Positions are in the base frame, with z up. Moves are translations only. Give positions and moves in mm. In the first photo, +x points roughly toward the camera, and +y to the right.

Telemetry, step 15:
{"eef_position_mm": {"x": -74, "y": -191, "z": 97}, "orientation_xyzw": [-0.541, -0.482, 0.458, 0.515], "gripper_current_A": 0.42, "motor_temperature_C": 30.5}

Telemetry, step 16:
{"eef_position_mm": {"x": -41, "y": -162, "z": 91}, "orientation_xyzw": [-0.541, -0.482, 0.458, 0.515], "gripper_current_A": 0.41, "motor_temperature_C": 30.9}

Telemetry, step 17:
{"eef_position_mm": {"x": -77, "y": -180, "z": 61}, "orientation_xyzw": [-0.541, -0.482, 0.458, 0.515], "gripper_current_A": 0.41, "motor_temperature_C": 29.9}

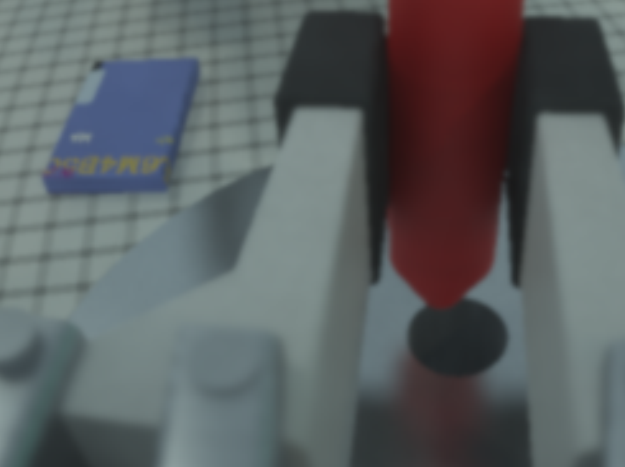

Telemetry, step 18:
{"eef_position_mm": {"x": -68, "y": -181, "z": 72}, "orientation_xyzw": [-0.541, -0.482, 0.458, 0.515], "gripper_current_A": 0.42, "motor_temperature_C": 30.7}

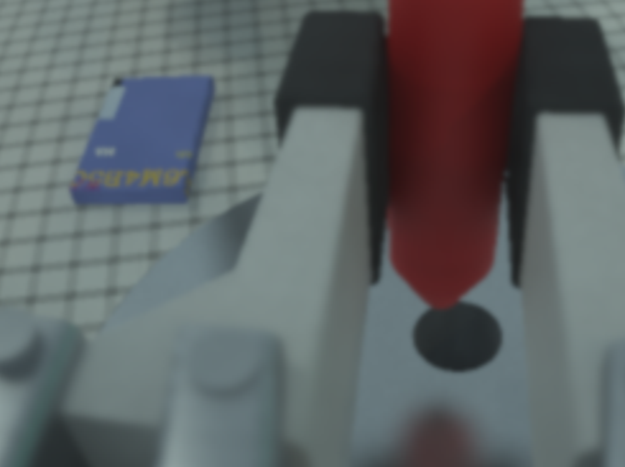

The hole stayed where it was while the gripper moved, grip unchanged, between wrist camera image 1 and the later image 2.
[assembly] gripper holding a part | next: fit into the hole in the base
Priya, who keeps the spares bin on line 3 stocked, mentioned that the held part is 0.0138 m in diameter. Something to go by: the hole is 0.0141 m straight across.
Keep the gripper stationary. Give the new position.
{"x": -68, "y": -181, "z": 72}

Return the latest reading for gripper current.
0.42 A

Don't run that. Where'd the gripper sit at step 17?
{"x": -77, "y": -180, "z": 61}
